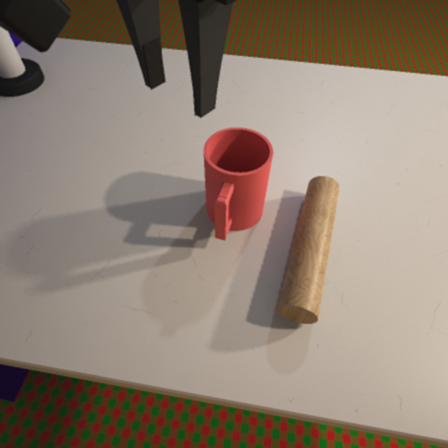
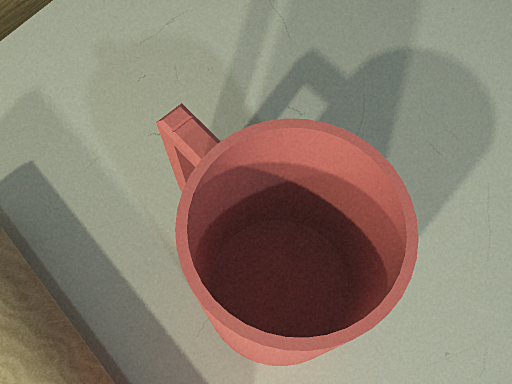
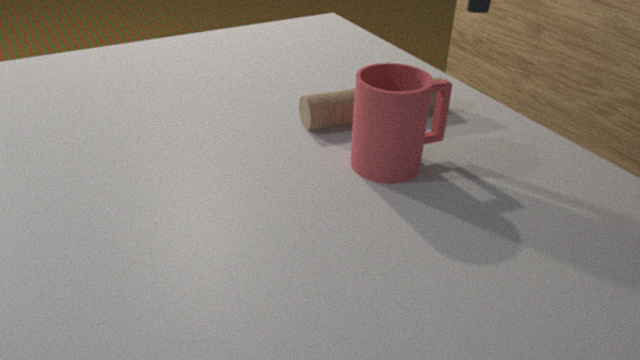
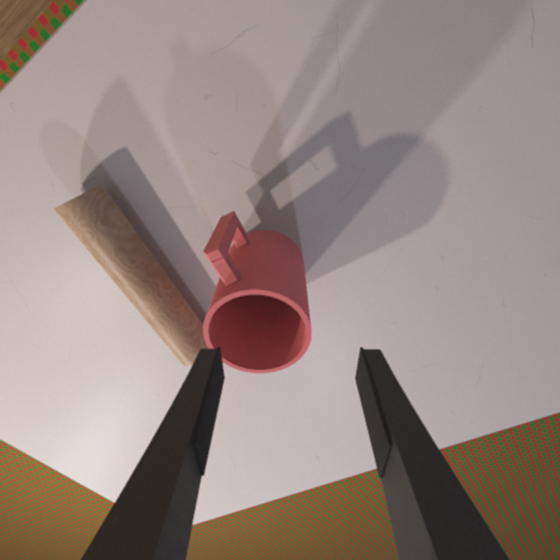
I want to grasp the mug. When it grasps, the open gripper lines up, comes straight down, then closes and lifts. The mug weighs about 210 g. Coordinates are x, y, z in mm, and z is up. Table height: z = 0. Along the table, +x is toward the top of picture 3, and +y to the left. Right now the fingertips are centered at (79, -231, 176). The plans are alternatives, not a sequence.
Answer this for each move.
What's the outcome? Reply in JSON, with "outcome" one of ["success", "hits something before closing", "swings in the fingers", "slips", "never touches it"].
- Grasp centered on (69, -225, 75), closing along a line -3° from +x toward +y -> {"outcome": "never touches it"}
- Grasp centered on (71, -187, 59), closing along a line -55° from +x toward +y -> {"outcome": "hits something before closing"}
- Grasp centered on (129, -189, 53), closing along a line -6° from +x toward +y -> {"outcome": "success"}
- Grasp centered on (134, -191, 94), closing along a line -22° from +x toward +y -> {"outcome": "success"}
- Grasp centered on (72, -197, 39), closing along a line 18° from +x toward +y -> {"outcome": "success"}
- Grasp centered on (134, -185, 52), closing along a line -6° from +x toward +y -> {"outcome": "success"}
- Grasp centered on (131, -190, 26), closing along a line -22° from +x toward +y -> {"outcome": "success"}
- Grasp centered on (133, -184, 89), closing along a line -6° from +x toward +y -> {"outcome": "success"}
